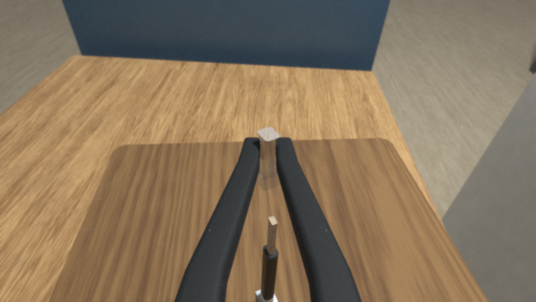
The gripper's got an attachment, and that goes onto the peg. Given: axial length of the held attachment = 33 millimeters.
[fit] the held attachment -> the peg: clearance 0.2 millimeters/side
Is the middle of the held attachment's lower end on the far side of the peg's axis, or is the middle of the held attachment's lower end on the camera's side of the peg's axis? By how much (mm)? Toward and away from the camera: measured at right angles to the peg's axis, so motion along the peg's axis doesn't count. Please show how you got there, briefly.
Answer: Bottom at (266, 179), peg at (273, 220)
Gap along the axis ≈ 25.1 mm
Pushed straight on, it lands at (265, 207)
Its miss has a component of 12.5 px away from the camera
Scale that way ≈ 1.3 px/mm
Offset = 12.5 / 1.3 = 9.6 mm
Final answer: 9.6 mm to the far side

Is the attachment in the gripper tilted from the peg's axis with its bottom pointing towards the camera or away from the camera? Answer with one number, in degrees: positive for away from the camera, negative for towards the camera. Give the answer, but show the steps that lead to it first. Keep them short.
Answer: If it were straight, the attachment would be seen about 44° from end-on
It's seen about 44° from end-on
Its upper end leans 44 - 44 = 0°
Final answer: 0

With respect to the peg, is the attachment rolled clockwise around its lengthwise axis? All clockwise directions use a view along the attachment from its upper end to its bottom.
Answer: No

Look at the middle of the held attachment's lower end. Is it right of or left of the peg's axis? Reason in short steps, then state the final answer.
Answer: Bottom at (266, 179), peg at (273, 220)
Gap along the axis ≈ 25.1 mm
Pushed straight on, it lands at (265, 207)
Its miss has a component of 8.8 px left
Scale that way ≈ 1.62 px/mm
Offset = 8.8 / 1.62 = 5.4 mm
Final answer: Left

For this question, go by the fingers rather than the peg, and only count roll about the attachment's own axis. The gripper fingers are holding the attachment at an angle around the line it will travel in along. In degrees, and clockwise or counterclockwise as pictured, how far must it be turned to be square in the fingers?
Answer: 31 degrees, clockwise

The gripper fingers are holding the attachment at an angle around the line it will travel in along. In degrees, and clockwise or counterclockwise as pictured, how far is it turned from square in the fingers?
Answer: 31 degrees, counterclockwise

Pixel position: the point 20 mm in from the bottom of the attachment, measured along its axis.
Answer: (267, 153)

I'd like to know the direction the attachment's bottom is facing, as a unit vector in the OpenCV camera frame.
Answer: [-0.04, 0.76, 0.65]

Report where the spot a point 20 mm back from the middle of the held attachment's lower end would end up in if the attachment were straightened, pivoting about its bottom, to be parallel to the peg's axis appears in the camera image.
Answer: (267, 153)
